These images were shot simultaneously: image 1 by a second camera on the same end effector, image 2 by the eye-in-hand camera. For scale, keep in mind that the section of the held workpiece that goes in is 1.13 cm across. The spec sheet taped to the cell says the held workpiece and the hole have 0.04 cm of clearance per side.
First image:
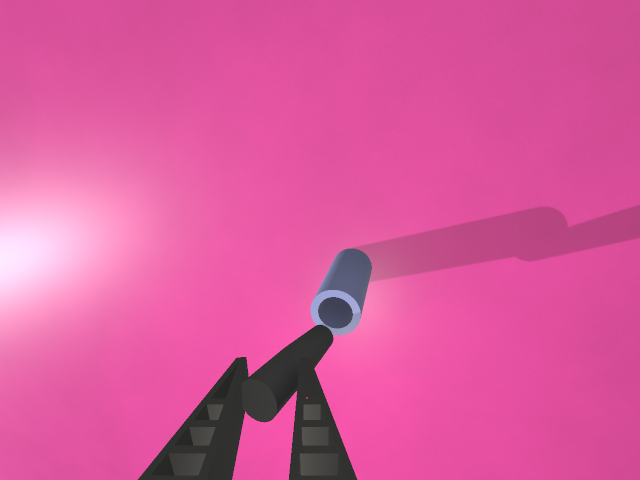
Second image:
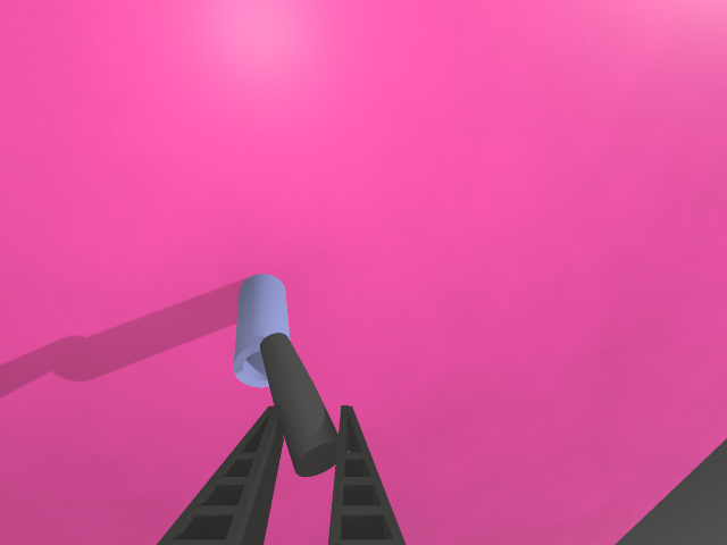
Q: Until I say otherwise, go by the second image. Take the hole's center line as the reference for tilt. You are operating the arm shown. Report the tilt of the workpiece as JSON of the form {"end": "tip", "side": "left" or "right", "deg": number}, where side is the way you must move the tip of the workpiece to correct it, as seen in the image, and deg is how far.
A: {"end": "tip", "side": "right", "deg": 13}

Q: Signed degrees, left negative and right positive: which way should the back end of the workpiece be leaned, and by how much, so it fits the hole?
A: -13°

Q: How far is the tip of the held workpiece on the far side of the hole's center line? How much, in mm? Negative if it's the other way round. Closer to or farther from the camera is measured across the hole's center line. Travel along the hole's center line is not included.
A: -9.5

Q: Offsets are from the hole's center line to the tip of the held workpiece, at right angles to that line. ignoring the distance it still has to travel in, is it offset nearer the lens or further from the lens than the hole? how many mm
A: nearer the lens, 9.5 mm

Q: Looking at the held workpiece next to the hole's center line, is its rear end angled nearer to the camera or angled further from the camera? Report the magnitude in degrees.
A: further, 5°

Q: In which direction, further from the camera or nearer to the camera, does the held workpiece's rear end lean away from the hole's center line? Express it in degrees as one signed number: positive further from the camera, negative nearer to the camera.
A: 5

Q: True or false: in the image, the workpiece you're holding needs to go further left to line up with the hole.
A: True

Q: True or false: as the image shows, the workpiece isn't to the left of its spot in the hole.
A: True

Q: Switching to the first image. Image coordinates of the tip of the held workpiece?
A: [322, 336]

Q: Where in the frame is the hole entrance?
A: [335, 313]

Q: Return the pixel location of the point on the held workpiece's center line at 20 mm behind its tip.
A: [293, 364]

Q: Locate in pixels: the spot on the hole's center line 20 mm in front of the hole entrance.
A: [322, 347]

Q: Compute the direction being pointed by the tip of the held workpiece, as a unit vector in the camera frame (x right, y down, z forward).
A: [0.43, -0.19, 0.88]

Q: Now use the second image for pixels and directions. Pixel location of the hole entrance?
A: [263, 366]

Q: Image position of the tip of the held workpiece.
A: [274, 344]

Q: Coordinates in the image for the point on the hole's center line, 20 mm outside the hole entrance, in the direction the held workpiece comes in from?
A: [264, 418]

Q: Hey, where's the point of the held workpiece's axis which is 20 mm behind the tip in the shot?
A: [295, 396]

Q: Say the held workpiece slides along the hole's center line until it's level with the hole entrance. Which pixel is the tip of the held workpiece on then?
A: [274, 341]

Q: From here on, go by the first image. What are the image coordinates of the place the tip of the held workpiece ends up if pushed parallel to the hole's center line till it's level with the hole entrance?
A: [322, 334]
